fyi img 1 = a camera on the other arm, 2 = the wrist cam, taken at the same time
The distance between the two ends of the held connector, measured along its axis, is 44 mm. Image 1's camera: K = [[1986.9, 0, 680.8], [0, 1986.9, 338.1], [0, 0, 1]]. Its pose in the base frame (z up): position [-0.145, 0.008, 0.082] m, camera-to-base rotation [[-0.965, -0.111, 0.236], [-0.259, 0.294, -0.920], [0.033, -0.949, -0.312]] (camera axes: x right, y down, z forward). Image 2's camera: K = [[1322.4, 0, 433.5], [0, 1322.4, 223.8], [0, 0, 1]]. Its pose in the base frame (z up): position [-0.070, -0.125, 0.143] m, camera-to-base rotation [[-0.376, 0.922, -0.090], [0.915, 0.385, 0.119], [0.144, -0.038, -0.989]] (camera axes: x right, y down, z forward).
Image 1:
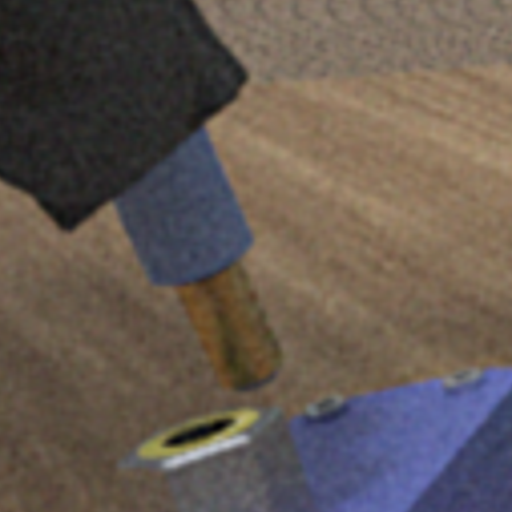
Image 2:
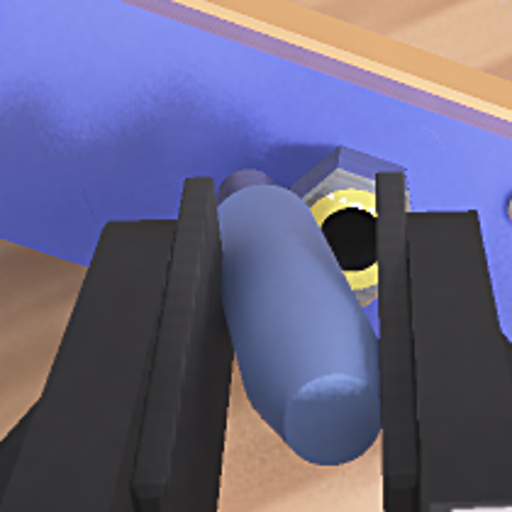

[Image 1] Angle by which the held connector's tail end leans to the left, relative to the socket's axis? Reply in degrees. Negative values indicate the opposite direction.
5

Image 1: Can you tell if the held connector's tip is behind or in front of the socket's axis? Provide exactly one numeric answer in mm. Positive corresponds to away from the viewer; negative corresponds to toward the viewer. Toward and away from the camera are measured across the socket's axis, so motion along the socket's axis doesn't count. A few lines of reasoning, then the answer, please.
Image 1: leading end at [255, 378], socket at [199, 433]
Image 2: leading end at [247, 197], socket at [351, 239]
Let g be the gap along the axis, d the offset away from image 1's camera, and s the offset to the right in image 1
s ≈ 5.4 mm
In image 1 it looks 2.6 mm out along the axis: 0.98 g + 0.22 d = 2.6
In image 2 it looks -9.2 mm across the axis (right is positive): -0.97 d - 0.22 s = -9.2
Solving: g = 0.8 mm, d = 8.3 mm
Answer: 8.3

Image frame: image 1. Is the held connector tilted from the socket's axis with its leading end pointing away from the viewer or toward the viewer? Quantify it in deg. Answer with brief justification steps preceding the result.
If it were straight, the held connector would be seen about 78° from end-on
It's seen about 68° from end-on
Its tail end leans 78 - 68 = 10° toward the viewer, so its leading end points away from the viewer
Answer: 10° away
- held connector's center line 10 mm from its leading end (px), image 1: [206, 269]
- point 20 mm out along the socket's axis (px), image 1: [110, 178]
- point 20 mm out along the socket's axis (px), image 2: [347, 309]
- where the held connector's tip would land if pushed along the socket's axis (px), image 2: [248, 195]
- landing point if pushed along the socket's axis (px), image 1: [259, 389]

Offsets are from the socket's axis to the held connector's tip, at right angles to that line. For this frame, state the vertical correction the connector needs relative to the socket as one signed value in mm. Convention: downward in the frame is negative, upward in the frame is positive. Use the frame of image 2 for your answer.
-4.1 mm

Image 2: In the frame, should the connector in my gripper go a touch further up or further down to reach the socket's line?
down
